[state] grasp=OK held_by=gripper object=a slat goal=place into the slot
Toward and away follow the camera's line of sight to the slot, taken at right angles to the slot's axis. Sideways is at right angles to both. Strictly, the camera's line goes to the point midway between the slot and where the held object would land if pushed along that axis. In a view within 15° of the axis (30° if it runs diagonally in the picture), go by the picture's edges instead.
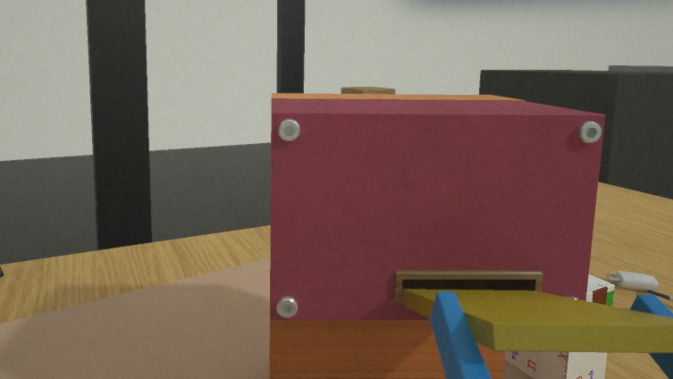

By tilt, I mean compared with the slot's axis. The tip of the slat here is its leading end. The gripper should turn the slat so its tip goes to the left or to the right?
So the tip goes to the right.

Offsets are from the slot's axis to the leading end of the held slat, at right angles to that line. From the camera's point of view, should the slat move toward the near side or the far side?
Toward the near side.

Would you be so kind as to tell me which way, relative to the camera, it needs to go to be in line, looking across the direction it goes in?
Toward the camera

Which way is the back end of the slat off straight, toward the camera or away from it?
Toward the camera, by 17°.

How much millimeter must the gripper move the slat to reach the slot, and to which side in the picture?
2 mm to the right

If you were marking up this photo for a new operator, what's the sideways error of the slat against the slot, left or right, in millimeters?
Left, 2 mm

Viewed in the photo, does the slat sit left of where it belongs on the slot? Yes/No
Yes
